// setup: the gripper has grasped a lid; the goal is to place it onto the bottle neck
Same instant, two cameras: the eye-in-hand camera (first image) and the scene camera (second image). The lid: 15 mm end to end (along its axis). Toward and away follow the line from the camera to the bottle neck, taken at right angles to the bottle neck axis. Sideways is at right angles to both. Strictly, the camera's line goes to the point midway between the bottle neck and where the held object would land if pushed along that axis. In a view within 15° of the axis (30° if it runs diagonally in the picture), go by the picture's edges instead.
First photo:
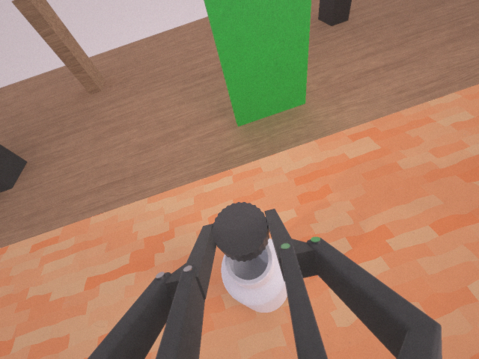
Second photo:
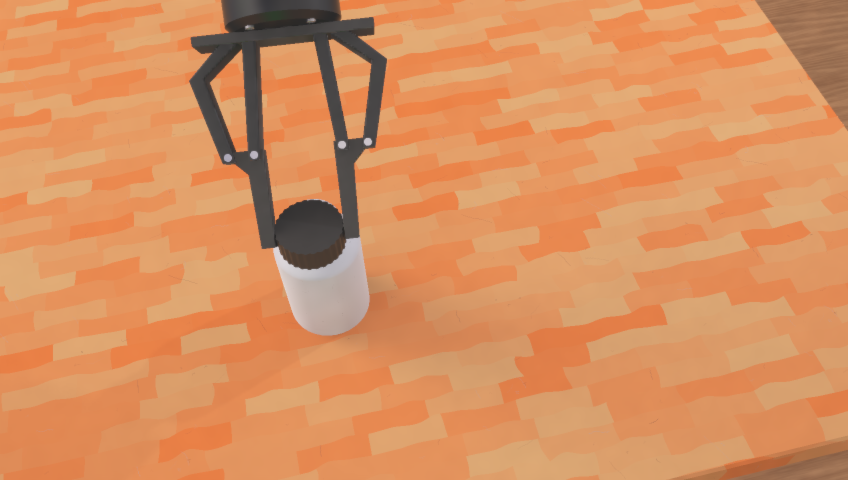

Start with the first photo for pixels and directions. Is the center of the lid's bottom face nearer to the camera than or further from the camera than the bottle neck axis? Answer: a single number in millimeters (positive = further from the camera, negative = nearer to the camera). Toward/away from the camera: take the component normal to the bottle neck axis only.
16.8
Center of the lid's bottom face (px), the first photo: (243, 234)
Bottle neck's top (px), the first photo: (248, 258)
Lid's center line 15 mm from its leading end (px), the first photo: (239, 227)
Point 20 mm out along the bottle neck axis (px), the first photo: (243, 249)
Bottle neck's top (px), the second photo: (311, 221)
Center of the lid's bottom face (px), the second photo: (312, 241)
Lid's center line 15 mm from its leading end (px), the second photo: (309, 226)
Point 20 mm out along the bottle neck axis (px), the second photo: (306, 202)
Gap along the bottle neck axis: 3.3 mm
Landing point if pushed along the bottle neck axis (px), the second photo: (313, 244)
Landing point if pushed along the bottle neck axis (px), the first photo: (244, 235)
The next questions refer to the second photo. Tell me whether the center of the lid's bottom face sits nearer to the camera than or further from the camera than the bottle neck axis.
Nearer
